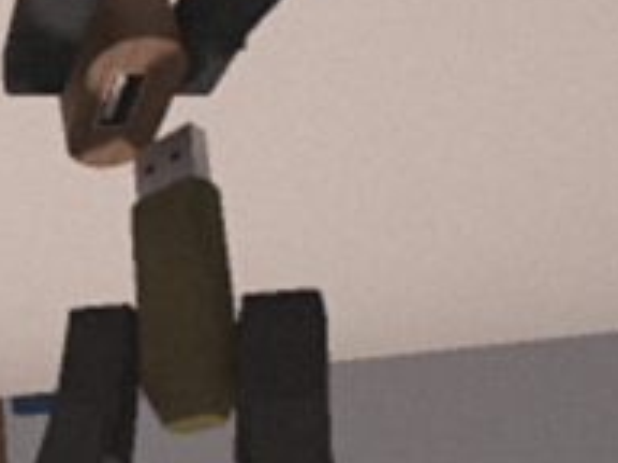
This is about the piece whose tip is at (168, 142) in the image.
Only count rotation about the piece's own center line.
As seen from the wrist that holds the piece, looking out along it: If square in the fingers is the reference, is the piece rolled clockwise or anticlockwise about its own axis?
Anticlockwise
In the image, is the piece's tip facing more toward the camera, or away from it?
Away
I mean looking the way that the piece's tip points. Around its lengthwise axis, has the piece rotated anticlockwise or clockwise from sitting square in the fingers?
Anticlockwise
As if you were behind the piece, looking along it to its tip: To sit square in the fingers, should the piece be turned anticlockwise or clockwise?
Clockwise
